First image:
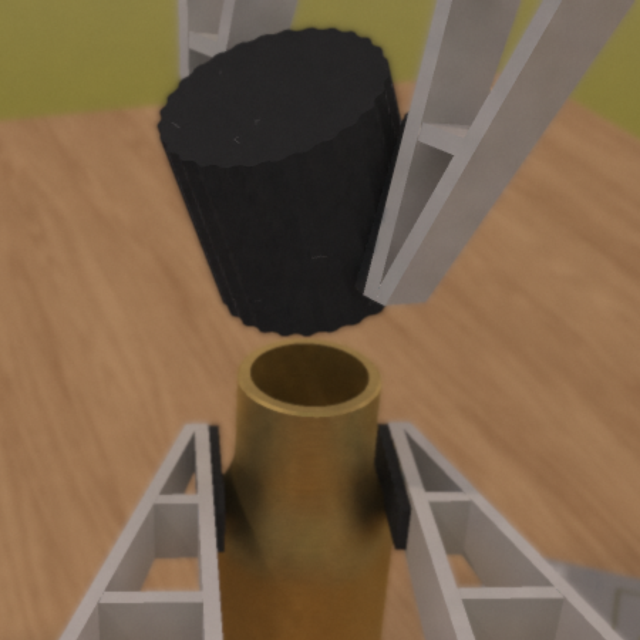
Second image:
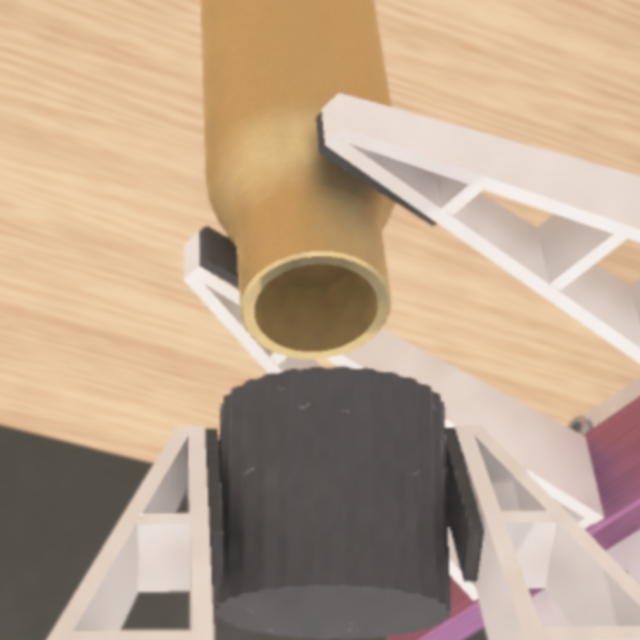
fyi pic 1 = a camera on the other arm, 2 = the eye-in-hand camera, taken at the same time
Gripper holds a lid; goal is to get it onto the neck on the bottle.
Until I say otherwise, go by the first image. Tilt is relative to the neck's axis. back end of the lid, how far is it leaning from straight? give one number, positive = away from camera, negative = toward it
-13.3°
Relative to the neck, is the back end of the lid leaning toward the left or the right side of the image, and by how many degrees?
Toward the left side, 16.2 degrees
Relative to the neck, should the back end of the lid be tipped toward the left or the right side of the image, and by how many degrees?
Toward the right side, 16.2 degrees
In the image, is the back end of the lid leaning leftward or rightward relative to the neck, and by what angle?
Leftward, 16.2°
